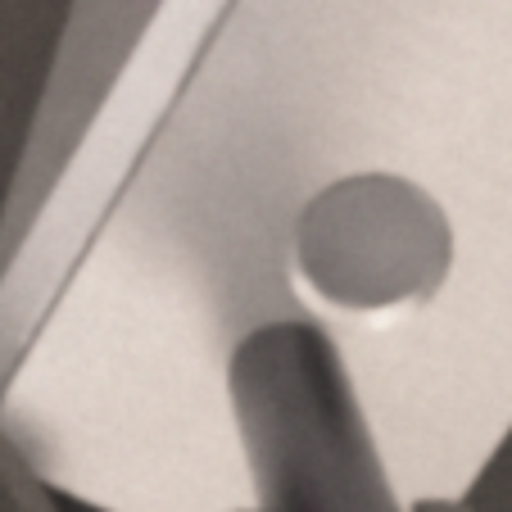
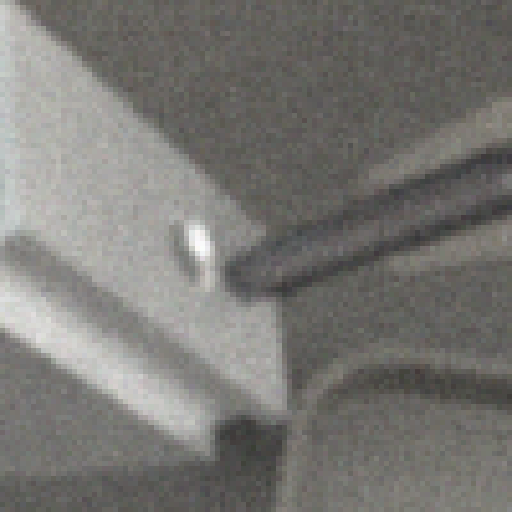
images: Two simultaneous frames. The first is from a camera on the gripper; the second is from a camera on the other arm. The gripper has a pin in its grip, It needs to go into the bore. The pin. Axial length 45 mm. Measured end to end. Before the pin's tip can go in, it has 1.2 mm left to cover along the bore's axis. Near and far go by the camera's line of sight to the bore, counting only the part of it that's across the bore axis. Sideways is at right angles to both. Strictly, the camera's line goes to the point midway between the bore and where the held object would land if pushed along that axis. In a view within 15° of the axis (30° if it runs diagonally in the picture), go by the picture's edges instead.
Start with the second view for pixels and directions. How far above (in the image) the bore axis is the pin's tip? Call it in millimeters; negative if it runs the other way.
-6.6

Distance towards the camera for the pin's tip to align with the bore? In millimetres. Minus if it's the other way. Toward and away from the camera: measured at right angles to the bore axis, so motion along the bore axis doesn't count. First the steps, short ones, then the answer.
The second view: tip at (234,284), bore at (191,251)
The first view: tip at (283,369), bore at (370,252)
Let g be the gap along the axis, d the offset away from the second view's camera, and s the offset downward in the second view
s ≈ 6.6 mm
In the second view it looks 4.2 mm out along the axis: 0.92 g + 0.38 d - 0.01 s = 4.2
In the first view it looks 5.3 mm out along the axis: 0.4 g + 0.86 d - 0.33 s = 5.3
Solving: g = 1.3 mm, d = 8.1 mm
Final answer: +8.1
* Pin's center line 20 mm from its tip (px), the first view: (324,501)
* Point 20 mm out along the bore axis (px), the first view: (421,369)
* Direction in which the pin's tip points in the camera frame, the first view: [-0.07, -0.41, 0.91]
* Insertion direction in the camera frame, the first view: [-0.06, -0.41, 0.91]
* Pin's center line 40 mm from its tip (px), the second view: (484,186)
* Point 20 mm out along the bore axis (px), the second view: (315,203)
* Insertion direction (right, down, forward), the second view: [-0.85, 0.26, 0.46]
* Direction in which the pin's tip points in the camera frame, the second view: [-0.85, 0.27, 0.46]
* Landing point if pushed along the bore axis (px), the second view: (227,286)
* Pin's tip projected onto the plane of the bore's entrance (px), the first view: (281,363)
